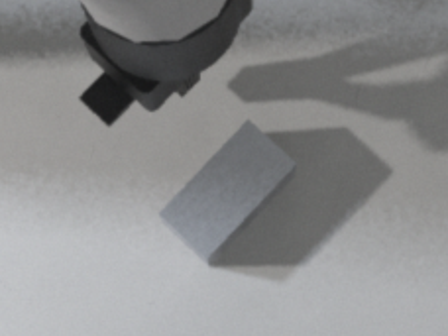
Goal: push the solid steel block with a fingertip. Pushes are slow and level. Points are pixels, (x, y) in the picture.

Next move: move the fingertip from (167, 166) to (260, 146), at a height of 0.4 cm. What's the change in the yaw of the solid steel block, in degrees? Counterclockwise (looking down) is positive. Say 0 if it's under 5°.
-21

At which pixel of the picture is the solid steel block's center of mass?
(228, 194)

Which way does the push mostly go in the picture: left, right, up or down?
right
